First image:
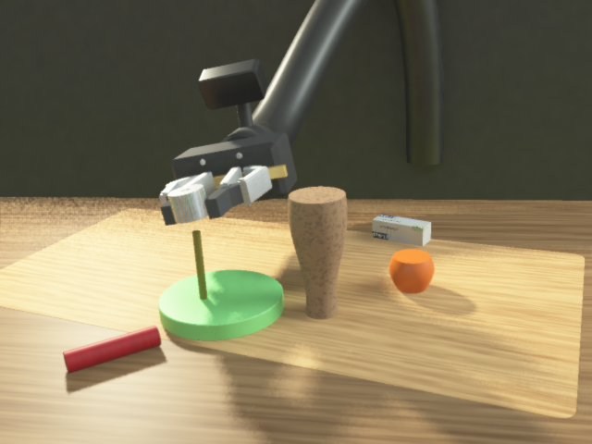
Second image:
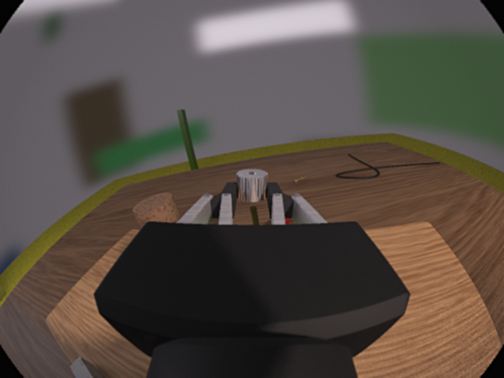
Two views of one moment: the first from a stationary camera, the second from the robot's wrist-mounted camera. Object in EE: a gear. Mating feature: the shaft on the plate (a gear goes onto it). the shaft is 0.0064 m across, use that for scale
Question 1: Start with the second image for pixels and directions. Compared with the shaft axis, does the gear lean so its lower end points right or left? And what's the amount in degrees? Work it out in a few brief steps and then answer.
Lower end at (252, 195)
20 mm back along its center line: (252, 175)
If it were straight, that would be at (248, 175)
The difference has a component of 3.8 px right
At about 1.15 px/mm, that's 3.8 / 1.15 = 3.3 mm
Its upper end leans asin(3.3 / 20) = 9° that way, so its lower end points left
=> left, 9 deg
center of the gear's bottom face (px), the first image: (193, 217)
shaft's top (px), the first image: (196, 231)
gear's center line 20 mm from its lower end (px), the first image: (186, 192)
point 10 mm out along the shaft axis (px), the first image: (194, 219)
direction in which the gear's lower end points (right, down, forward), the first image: [0.21, 0.93, 0.30]
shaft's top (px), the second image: (253, 207)
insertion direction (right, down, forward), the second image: [0.17, 0.91, 0.39]
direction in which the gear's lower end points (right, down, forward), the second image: [0.00, 0.92, 0.39]
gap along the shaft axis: 11.7 mm
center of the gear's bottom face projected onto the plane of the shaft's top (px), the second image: (254, 206)
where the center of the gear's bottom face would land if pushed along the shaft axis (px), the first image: (194, 231)
